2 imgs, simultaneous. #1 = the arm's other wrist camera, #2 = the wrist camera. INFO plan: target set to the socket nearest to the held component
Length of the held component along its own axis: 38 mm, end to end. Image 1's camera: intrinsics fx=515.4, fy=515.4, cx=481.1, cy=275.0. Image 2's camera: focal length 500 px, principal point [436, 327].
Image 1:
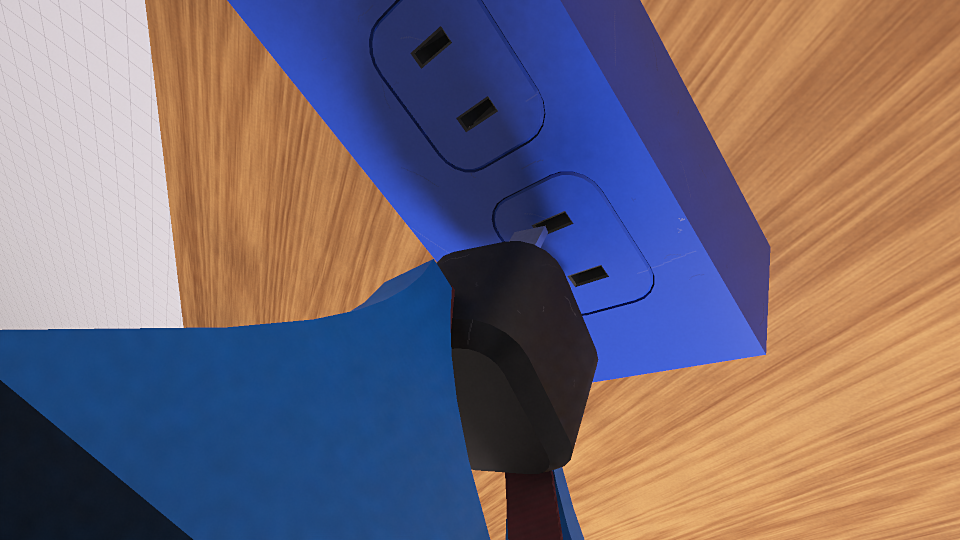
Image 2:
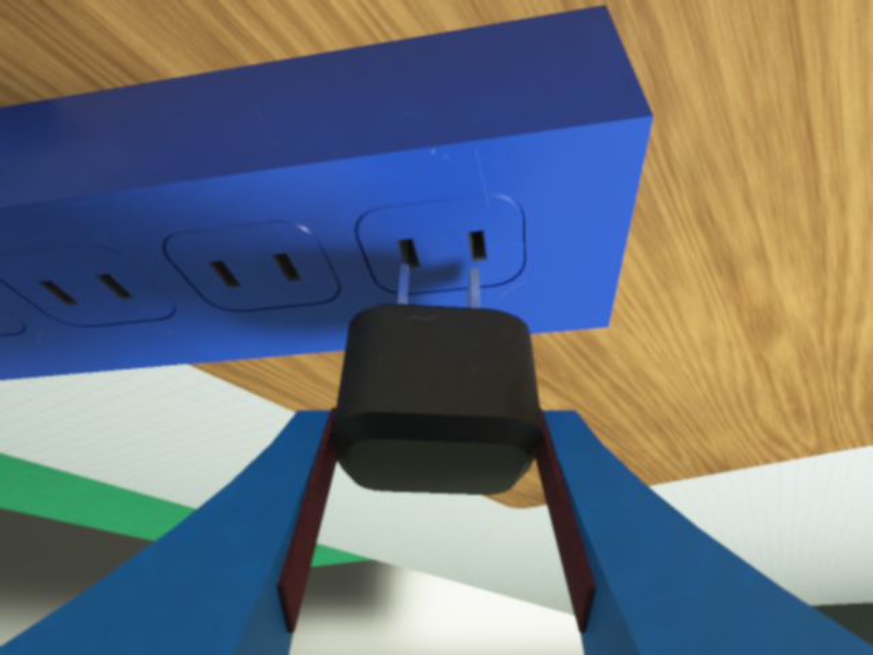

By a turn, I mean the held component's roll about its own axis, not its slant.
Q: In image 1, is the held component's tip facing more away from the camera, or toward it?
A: away
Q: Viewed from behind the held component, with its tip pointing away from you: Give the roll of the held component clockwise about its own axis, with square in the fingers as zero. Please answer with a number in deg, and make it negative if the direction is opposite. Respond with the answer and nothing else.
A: 3.6
